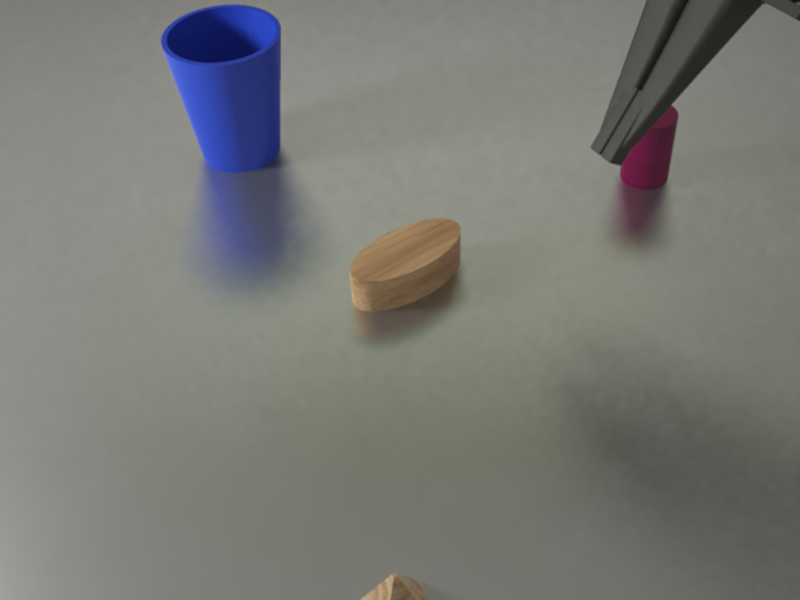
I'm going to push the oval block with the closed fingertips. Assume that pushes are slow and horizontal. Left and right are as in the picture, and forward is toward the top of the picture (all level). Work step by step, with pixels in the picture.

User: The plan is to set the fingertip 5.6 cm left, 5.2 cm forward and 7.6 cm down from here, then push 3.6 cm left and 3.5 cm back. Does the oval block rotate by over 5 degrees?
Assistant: Center of mass: [406, 264]
Path: [494, 207] to [438, 245]
Looking along the push, its line passes 0.1 cm right of the center of mass.
That leaves almost no lever to turn it.
Answer: No
